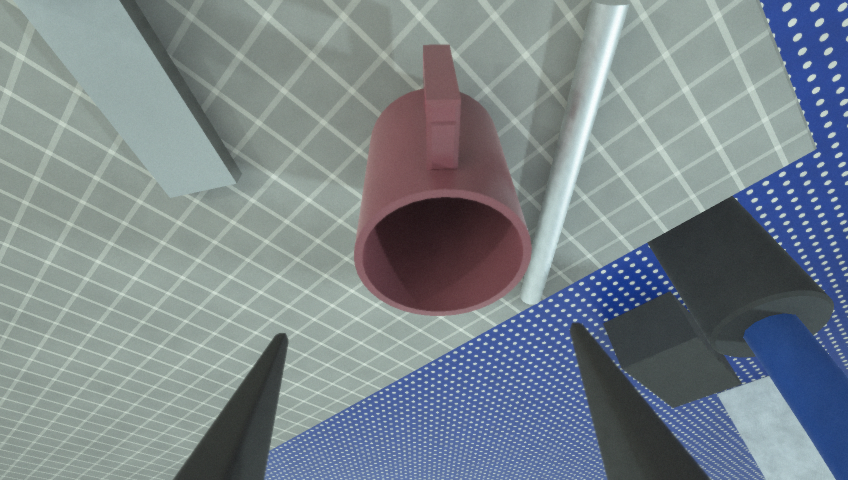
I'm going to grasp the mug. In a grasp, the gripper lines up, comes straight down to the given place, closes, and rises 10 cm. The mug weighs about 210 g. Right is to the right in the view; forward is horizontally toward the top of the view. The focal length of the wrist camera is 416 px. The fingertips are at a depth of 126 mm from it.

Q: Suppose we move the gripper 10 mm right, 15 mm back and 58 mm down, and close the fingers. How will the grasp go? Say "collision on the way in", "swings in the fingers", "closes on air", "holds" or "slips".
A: holds

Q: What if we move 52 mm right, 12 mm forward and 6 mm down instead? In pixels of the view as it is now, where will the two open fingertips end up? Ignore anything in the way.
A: (458, 292) and (748, 281)

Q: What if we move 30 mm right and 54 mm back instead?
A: (395, 415) and (614, 408)

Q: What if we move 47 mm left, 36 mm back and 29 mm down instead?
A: (207, 330) and (416, 322)

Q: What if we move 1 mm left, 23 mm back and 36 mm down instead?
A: (317, 293) and (530, 285)
